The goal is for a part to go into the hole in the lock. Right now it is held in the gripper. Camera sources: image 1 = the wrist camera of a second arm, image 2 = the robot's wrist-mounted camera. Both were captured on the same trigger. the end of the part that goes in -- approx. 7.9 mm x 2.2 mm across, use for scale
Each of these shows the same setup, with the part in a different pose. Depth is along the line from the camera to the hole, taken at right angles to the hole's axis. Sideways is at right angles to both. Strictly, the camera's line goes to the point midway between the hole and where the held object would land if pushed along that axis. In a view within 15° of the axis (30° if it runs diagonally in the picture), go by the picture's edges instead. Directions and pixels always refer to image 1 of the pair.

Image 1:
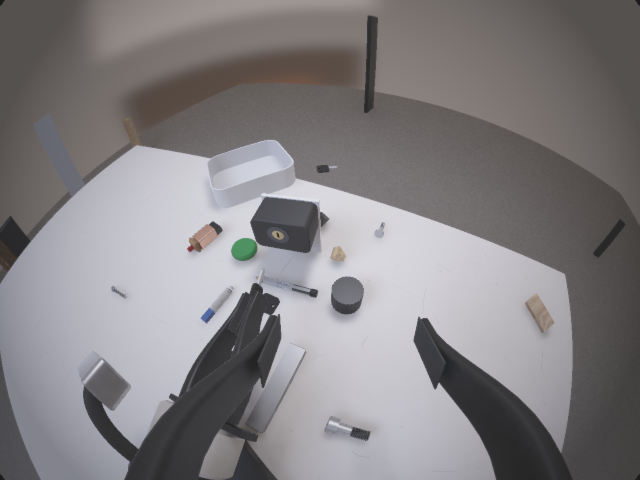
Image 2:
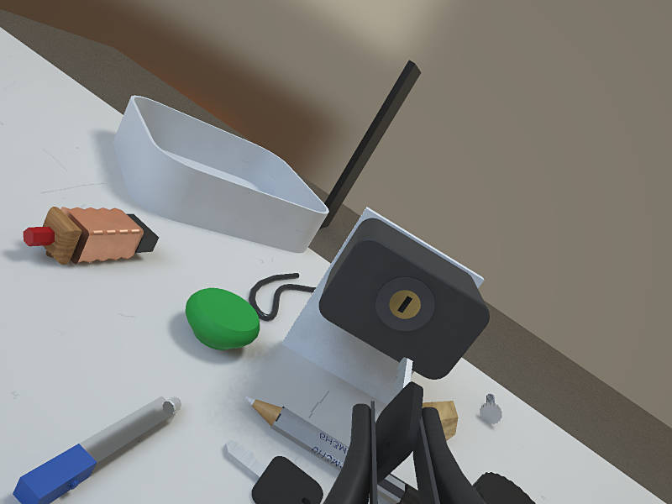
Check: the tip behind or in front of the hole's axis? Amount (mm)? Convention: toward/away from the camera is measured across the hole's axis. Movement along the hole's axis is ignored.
Behind, 2.4 mm

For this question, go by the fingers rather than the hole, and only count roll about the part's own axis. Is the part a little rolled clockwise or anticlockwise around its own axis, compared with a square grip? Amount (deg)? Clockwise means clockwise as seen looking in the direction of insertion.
Clockwise, 27.8 degrees

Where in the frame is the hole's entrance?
(277, 235)

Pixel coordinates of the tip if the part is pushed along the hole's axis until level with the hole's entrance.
(278, 236)

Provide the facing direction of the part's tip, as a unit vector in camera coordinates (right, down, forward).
[0.21, -0.87, 0.44]

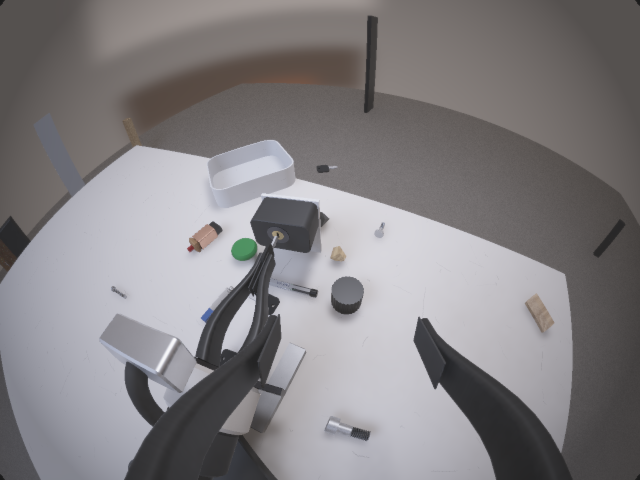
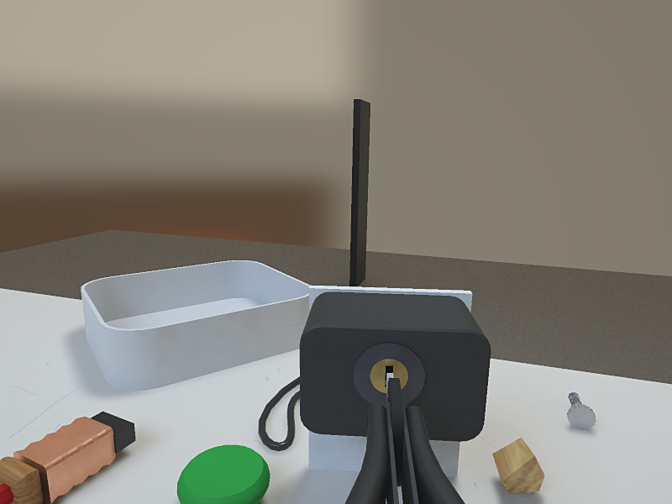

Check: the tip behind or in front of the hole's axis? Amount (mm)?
0.0 mm

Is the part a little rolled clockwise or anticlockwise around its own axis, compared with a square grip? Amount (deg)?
0.0 degrees

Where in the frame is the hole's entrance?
(277, 235)

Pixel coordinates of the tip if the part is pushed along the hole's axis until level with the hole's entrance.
(277, 235)

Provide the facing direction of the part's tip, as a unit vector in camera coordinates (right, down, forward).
[0.23, -0.74, 0.64]

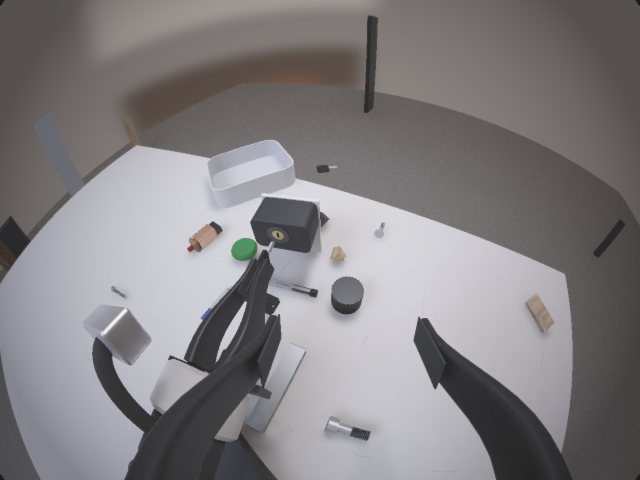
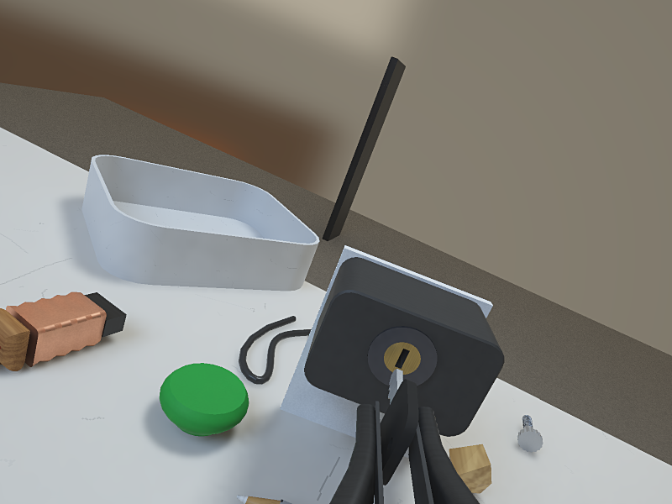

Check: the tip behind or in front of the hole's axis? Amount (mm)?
Behind, 2.7 mm

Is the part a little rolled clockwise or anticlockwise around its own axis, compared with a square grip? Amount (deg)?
Clockwise, 21.3 degrees

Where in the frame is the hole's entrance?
(277, 235)

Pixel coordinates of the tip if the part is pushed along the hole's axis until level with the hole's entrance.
(276, 236)

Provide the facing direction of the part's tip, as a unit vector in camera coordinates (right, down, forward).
[0.26, -0.73, 0.63]

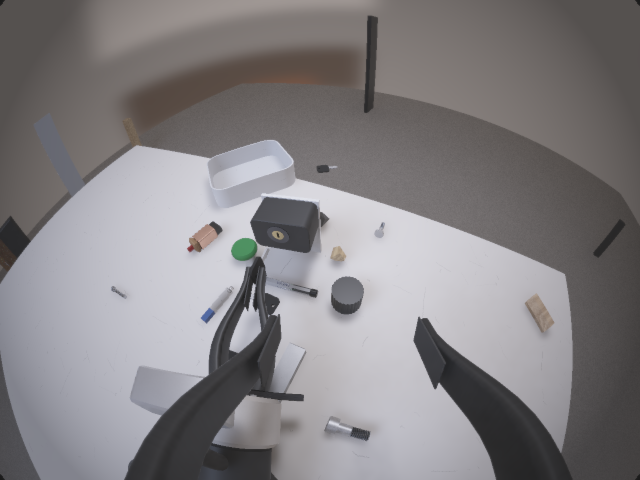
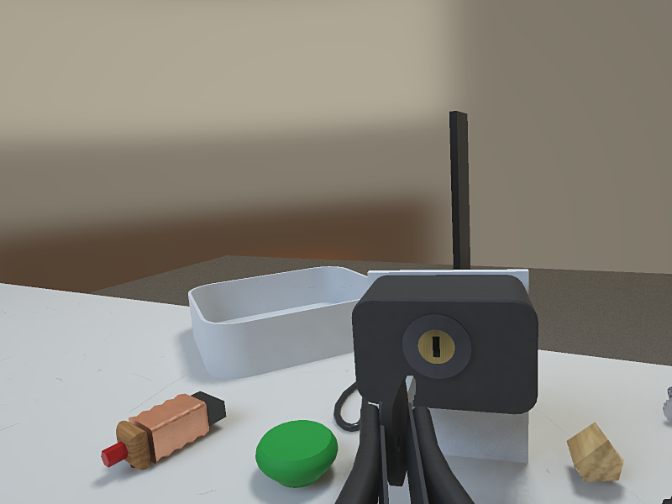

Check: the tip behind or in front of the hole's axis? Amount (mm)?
Behind, 10.4 mm

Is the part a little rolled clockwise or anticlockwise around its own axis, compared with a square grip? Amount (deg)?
Anticlockwise, 9.1 degrees

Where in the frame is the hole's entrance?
(277, 235)

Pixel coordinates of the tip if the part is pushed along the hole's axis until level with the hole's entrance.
(272, 238)

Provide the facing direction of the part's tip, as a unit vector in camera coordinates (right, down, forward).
[0.25, -0.73, 0.63]
